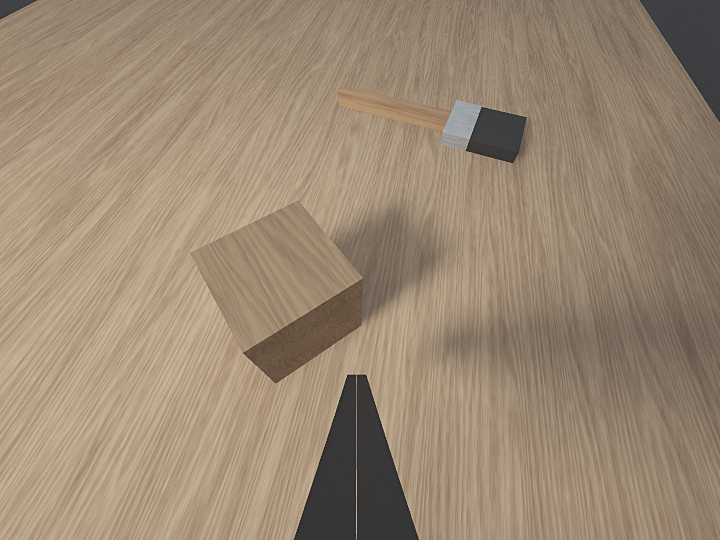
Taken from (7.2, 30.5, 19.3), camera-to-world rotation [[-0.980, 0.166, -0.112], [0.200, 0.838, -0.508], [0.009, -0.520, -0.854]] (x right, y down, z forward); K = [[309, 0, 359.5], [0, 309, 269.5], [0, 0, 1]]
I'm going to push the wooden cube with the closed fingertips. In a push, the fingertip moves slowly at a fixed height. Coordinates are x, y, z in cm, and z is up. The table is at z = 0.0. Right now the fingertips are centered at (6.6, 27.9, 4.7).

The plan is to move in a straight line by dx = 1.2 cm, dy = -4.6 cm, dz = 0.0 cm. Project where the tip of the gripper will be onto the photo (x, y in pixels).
(316, 302)

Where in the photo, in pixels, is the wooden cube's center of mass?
(286, 294)

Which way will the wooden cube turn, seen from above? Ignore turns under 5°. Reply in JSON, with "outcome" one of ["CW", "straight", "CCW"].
{"outcome": "CCW"}
